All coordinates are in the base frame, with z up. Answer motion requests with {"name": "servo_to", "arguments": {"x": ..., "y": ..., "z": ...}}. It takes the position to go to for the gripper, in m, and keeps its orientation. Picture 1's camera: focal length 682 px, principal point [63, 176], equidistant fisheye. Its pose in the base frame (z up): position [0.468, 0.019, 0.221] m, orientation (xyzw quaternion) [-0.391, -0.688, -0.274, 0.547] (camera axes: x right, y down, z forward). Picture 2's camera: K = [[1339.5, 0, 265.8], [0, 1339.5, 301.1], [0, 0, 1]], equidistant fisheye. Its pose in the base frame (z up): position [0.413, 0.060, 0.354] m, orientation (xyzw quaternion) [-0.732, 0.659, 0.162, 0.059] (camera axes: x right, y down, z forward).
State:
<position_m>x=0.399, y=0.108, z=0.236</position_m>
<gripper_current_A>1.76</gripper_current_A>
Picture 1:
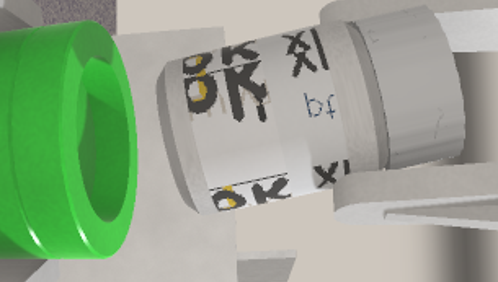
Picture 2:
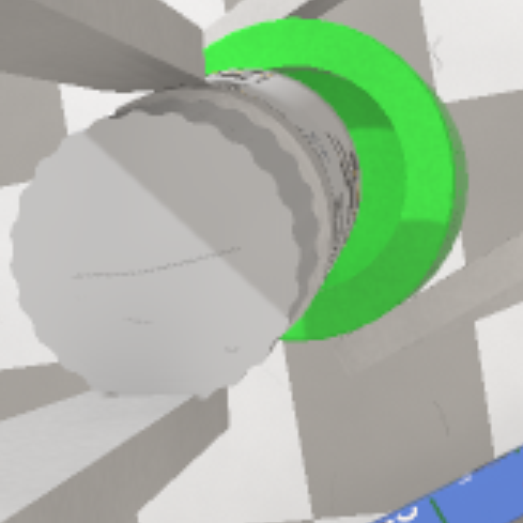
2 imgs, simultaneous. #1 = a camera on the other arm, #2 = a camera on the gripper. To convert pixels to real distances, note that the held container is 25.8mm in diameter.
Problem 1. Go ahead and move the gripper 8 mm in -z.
{"name": "servo_to", "arguments": {"x": 0.399, "y": 0.108, "z": 0.228}}
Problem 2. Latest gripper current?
1.76 A
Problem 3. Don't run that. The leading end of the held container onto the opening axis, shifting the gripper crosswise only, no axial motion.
{"name": "servo_to", "arguments": {"x": 0.400, "y": 0.105, "z": 0.236}}
